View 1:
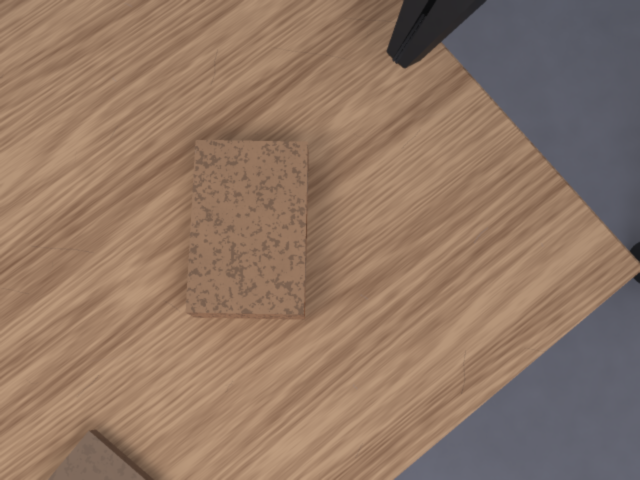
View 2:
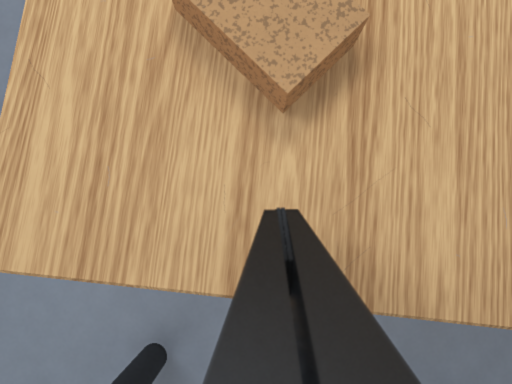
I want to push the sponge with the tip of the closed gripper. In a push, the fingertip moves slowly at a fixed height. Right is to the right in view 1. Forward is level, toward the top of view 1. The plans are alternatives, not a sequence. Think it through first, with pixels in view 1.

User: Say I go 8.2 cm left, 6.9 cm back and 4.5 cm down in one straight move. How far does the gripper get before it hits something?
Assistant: Path of the gripper's tip: (402, 58) to (255, 204)
Height above the table: 4.1 cm to -0.4 cm
After 6.4 cm, a finger hits the sponge at (307, 145).
Answer: About 6.4 cm

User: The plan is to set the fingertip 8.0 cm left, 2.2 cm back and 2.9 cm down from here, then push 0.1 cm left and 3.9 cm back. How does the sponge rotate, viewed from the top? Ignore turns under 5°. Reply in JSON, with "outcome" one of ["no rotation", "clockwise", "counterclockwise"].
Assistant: Center of mass: (250, 230)
Path: (256, 117) to (254, 182)
Looking along the push, its line passes 0.1 cm left of the center of mass.
That leaves almost no lever to turn it.
Answer: {"outcome": "no rotation"}
